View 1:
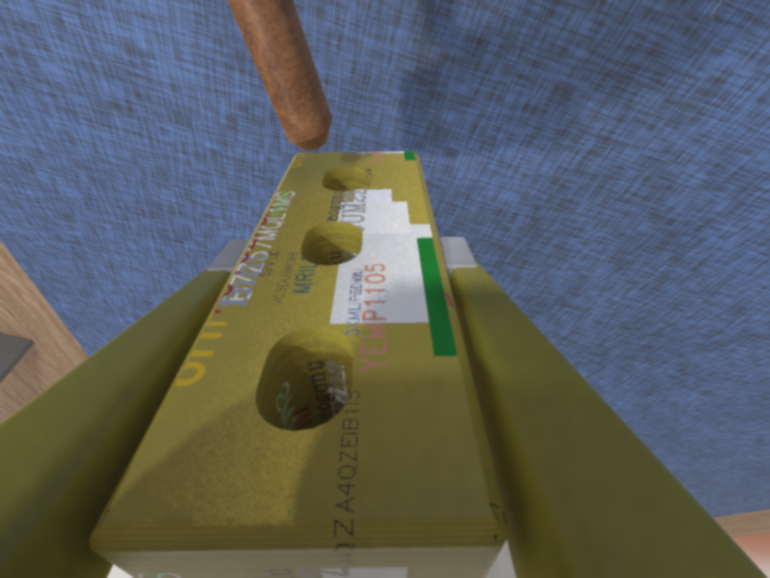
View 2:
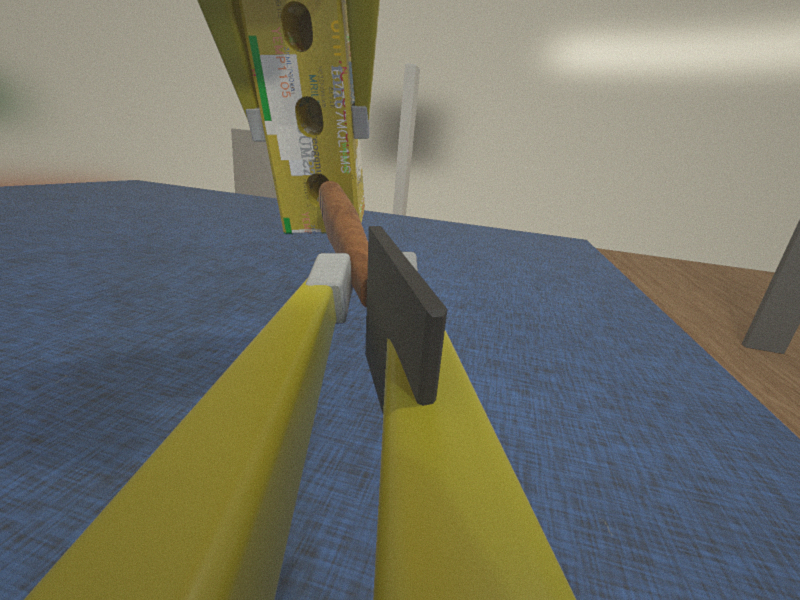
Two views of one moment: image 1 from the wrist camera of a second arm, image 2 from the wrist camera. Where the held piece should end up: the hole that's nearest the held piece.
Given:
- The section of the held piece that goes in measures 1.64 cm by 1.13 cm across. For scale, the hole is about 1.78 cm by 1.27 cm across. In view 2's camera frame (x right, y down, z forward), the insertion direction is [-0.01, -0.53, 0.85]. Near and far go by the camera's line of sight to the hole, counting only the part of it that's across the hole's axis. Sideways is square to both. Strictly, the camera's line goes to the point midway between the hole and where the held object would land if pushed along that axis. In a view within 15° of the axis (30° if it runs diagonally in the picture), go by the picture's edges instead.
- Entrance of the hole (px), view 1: (345, 178)
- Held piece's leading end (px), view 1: (315, 141)
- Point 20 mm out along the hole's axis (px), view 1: (338, 101)
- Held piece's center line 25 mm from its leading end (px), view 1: (274, 34)
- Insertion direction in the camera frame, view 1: [0.01, 0.78, 0.62]
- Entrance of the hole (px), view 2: (319, 190)
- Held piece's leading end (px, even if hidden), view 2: (330, 196)
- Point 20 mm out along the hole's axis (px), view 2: (312, 202)
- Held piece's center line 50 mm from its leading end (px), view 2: (339, 219)
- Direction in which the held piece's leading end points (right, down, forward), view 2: [-0.24, -0.41, 0.88]
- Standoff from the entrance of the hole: 10.1 mm
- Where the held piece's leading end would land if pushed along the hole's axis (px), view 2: (332, 190)
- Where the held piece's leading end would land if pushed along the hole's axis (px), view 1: (320, 178)
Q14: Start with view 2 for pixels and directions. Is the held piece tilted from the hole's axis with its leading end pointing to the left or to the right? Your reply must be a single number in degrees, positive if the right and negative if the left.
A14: -7.2
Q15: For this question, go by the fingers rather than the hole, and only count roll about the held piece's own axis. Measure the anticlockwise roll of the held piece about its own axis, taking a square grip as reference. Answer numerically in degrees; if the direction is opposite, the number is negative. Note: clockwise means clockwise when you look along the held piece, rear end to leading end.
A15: -4.7
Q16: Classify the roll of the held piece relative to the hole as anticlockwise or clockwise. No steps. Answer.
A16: Clockwise
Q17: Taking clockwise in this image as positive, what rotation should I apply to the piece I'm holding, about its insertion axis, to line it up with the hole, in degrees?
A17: -5.6°
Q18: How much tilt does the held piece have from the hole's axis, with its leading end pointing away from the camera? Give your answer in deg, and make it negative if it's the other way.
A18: 13.0
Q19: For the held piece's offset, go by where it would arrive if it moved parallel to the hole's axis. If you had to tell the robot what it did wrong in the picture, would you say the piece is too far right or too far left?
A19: I'd say it's too far right.
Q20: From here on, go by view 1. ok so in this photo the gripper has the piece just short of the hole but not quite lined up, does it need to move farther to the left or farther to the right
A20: farther to the right
